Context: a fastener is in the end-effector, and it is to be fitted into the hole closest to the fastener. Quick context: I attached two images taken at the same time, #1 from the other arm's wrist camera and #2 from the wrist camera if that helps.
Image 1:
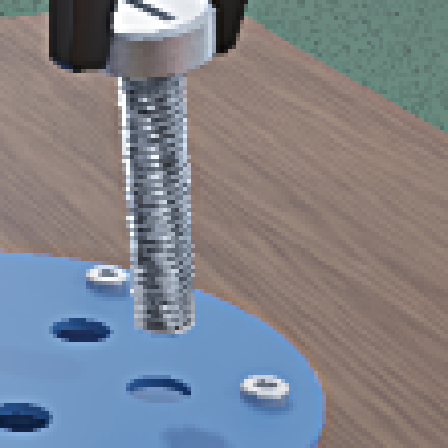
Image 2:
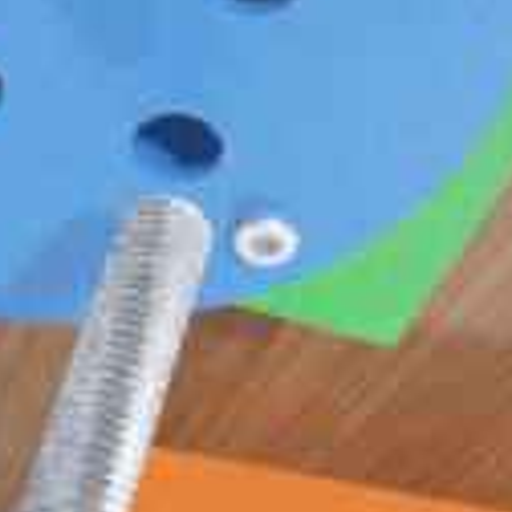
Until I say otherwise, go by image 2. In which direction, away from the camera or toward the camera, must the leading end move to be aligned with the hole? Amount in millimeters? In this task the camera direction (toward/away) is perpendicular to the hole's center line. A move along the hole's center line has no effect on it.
0.1 mm toward
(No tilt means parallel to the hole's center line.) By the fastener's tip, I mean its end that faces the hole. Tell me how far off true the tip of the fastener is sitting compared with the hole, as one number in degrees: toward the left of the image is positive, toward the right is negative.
-8°
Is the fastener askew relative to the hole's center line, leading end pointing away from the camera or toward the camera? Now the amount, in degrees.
1 deg away
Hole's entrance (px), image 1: (159, 389)
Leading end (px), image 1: (165, 322)
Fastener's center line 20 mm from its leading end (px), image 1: (157, 184)
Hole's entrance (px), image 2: (176, 148)
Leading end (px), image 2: (168, 226)
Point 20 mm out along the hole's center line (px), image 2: (156, 315)
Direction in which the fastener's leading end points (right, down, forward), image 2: [0.27, -0.76, 0.59]
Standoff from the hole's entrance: 9.7 mm
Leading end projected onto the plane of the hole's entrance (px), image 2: (177, 148)
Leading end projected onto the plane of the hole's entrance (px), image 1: (160, 389)
